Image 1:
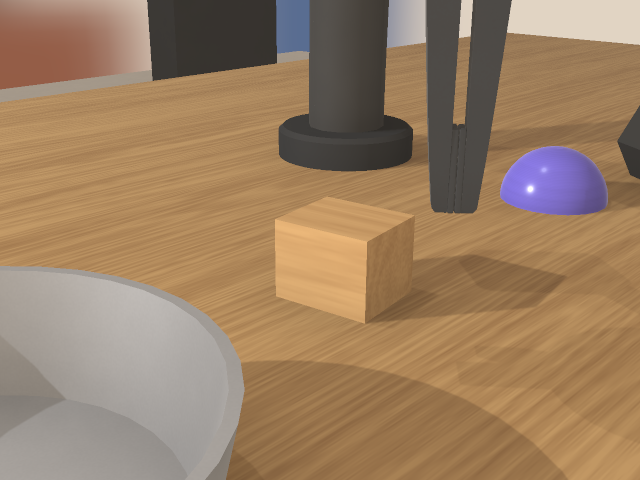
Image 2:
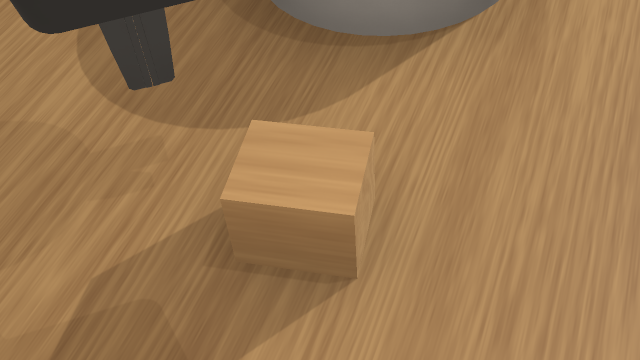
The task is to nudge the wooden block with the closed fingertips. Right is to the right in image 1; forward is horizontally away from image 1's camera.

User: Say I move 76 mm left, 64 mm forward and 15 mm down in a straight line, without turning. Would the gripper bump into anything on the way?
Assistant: No
